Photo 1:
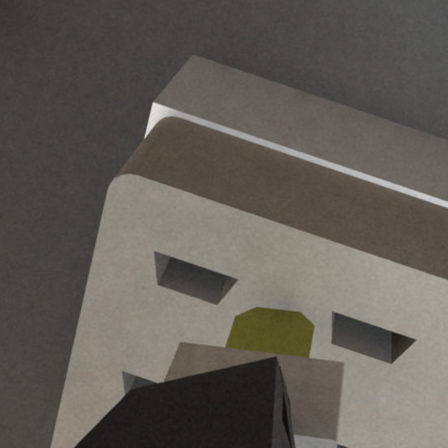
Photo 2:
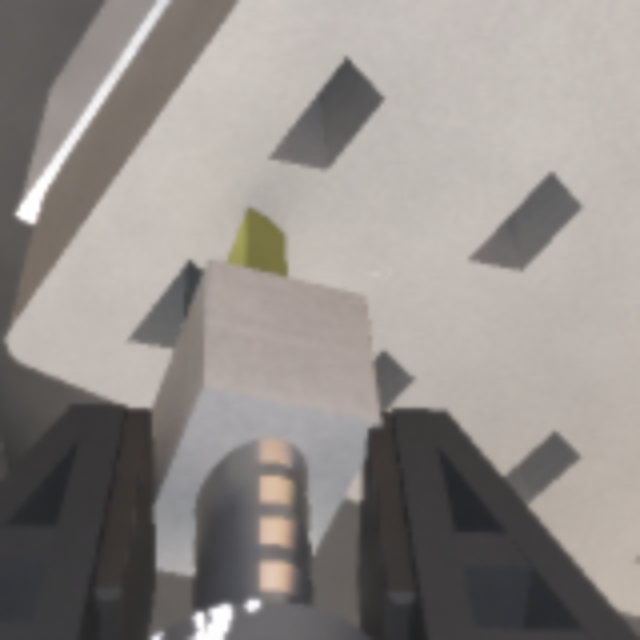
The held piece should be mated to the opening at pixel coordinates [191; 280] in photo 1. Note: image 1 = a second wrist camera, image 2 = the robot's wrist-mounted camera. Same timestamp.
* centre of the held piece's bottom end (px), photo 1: (278, 316)
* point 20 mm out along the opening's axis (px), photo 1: (157, 360)
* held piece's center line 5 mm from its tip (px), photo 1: (273, 335)
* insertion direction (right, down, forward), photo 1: [0.16, -0.46, 0.88]
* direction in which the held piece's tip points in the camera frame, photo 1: [0.16, -0.46, 0.87]
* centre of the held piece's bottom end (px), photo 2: (250, 234)
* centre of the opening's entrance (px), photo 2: (181, 311)
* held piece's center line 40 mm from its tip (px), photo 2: (251, 589)
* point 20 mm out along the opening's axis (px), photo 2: (171, 459)
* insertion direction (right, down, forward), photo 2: [-0.02, -0.55, 0.84]
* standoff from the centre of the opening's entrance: 2.0 mm
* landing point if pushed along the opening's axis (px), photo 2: (250, 221)
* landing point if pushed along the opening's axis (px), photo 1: (279, 308)
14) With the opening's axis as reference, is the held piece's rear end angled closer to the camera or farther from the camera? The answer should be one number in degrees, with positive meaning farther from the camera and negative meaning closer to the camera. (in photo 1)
0
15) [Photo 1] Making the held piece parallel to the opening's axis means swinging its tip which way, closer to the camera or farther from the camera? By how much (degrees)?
0 degrees
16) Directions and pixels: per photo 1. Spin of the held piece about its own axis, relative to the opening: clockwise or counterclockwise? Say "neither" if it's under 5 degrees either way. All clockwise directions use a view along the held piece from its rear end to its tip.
counterclockwise
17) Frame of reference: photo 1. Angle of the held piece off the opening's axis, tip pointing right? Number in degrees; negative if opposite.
0
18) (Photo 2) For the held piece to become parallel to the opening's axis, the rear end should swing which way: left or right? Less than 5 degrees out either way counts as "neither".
neither
